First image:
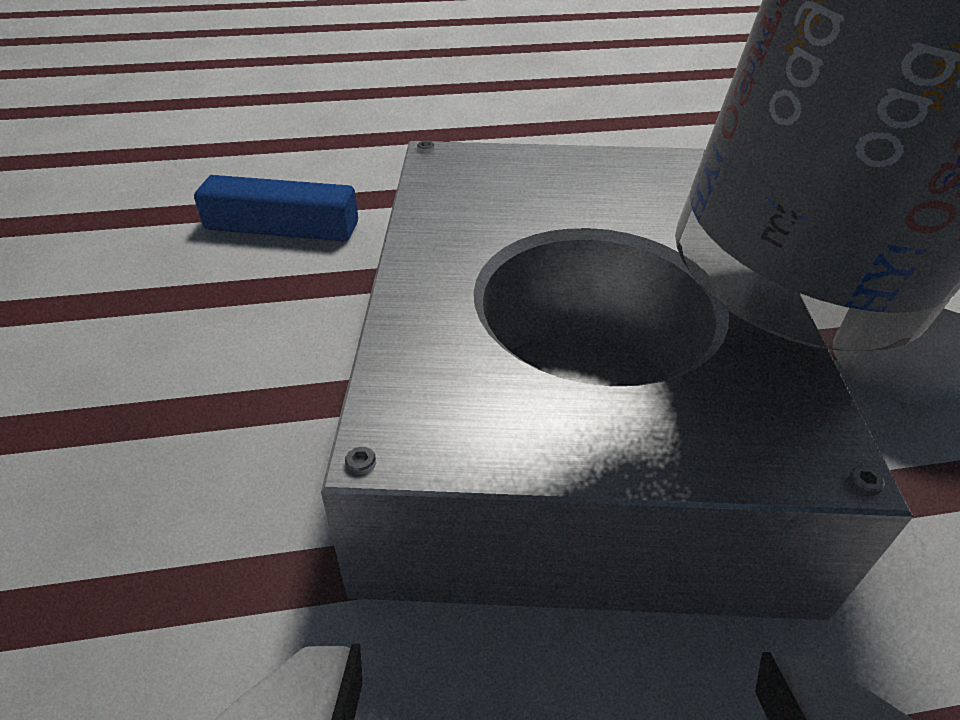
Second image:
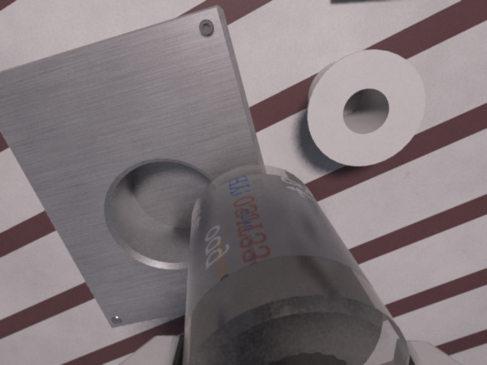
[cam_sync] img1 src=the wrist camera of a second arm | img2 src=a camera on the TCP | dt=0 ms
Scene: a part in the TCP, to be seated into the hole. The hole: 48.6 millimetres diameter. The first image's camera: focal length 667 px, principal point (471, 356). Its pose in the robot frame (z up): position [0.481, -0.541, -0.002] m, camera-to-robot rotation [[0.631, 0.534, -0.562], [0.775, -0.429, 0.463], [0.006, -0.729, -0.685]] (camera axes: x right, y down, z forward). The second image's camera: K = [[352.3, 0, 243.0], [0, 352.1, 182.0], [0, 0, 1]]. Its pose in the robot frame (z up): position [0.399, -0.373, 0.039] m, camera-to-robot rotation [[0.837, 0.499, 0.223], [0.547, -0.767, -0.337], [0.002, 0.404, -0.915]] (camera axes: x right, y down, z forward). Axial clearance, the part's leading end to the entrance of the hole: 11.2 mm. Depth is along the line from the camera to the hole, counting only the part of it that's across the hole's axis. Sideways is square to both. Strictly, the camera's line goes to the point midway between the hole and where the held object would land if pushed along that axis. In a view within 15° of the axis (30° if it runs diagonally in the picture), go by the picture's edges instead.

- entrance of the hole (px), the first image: (599, 296)
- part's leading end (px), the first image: (795, 270)
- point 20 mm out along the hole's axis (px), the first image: (613, 212)
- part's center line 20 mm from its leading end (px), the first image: (848, 177)
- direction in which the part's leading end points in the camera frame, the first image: [-0.11, 0.70, 0.70]
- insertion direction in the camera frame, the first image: [-0.01, 0.73, 0.68]
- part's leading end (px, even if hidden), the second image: (254, 221)
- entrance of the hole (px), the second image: (167, 217)
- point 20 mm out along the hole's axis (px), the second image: (157, 245)
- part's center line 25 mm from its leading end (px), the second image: (264, 260)
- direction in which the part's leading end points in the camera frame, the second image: [-0.11, -0.40, 0.91]
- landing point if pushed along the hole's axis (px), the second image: (253, 207)
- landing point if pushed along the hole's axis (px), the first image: (776, 316)

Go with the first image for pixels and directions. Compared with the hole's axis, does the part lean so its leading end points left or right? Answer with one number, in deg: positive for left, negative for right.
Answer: 6

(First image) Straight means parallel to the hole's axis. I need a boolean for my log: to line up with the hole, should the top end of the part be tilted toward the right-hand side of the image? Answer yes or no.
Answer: no

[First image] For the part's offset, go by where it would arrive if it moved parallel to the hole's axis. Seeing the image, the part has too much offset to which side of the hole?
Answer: The right
